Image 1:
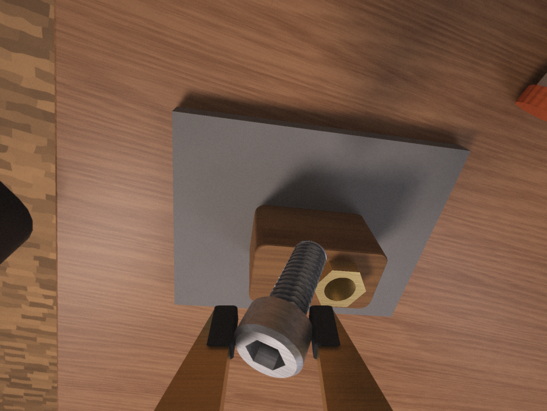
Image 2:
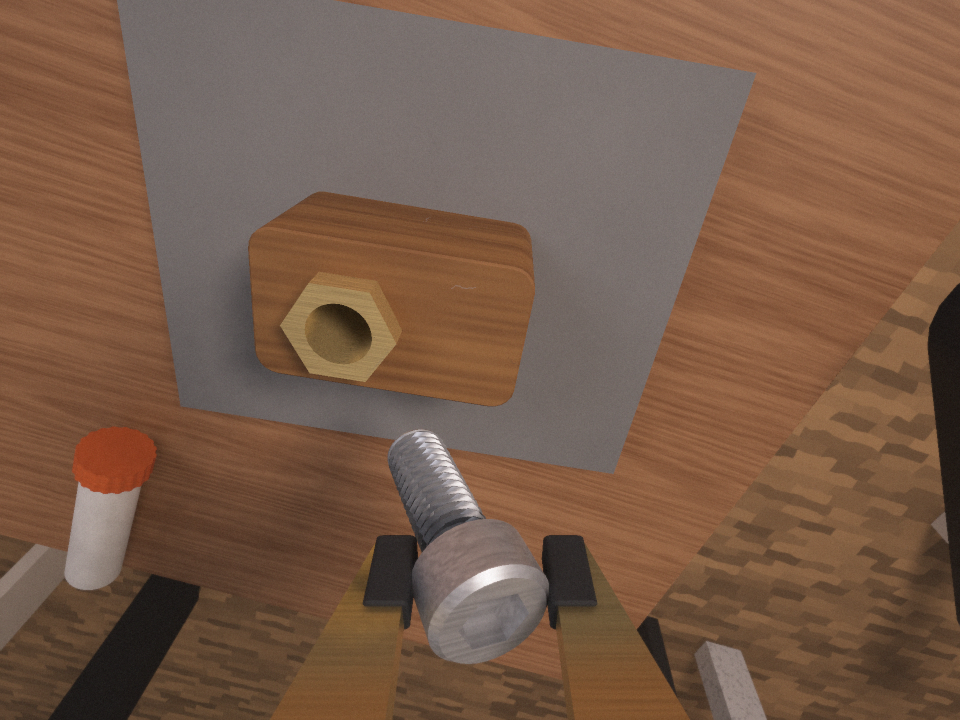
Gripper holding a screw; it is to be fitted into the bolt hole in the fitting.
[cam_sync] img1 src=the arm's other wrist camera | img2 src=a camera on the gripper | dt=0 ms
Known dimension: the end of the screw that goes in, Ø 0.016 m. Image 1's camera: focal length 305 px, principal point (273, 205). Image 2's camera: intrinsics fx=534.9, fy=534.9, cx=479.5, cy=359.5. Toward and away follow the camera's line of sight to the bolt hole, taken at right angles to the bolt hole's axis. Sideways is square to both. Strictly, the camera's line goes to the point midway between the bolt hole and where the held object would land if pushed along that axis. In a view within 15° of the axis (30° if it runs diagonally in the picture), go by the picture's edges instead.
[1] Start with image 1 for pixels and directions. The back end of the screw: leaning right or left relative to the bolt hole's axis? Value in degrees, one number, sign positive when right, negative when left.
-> -24
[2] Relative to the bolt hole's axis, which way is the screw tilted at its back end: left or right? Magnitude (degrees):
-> left, 24°
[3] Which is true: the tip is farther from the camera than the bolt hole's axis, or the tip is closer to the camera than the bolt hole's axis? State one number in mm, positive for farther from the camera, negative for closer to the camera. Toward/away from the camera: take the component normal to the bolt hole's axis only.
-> -35.5
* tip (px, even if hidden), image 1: (310, 253)
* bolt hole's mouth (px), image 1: (339, 289)
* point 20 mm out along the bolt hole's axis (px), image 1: (350, 319)
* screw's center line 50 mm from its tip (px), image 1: (270, 342)
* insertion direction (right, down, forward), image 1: [-0.06, -0.49, 0.87]
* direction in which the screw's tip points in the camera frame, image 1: [0.37, -0.48, 0.80]
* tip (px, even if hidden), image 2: (415, 452)
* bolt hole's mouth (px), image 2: (338, 334)
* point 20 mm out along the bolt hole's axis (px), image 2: (312, 375)
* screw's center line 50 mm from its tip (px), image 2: (484, 600)
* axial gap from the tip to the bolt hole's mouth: 7.0 mm
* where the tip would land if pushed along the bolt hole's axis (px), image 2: (419, 436)
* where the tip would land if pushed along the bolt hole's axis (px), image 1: (308, 244)
